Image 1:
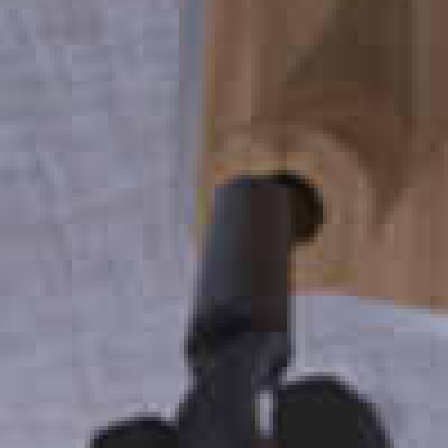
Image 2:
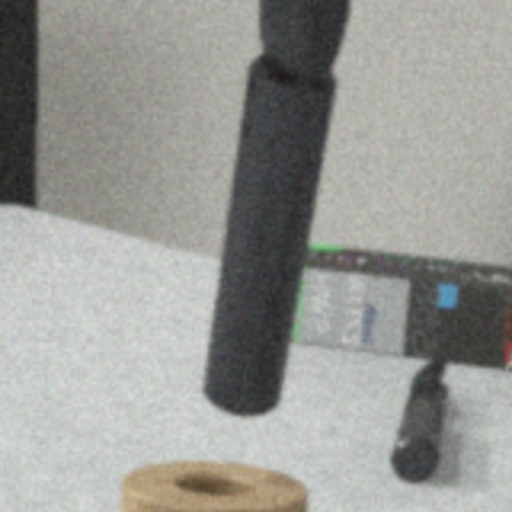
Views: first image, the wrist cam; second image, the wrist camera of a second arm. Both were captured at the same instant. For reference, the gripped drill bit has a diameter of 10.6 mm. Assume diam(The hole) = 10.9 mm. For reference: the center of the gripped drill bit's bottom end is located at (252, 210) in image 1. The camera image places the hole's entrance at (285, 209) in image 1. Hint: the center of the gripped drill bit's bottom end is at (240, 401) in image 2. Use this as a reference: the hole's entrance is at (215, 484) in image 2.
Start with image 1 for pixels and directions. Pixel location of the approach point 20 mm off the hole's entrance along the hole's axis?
(239, 259)

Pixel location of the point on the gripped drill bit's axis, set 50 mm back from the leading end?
(235, 381)

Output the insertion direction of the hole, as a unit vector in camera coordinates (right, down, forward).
[0.35, -0.32, 0.88]

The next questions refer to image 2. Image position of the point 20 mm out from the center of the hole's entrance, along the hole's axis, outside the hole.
(223, 334)

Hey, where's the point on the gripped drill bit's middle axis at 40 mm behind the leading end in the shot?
(289, 99)

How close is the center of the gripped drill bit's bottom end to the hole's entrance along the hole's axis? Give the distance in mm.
10.9 mm

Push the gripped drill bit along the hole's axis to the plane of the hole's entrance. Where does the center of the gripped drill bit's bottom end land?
(235, 481)

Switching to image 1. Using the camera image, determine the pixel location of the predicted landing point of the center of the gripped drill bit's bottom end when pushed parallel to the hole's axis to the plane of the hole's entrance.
(276, 186)

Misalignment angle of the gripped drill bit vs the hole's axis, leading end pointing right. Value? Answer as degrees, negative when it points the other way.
-16

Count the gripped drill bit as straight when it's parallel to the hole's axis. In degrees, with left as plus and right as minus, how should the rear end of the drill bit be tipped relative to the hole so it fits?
+16°

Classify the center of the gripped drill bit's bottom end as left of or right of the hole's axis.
Left

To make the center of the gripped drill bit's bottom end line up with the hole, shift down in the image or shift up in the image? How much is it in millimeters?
Down, 3.2 mm

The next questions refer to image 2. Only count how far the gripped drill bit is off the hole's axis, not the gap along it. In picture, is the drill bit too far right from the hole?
Yes

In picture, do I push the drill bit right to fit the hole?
No
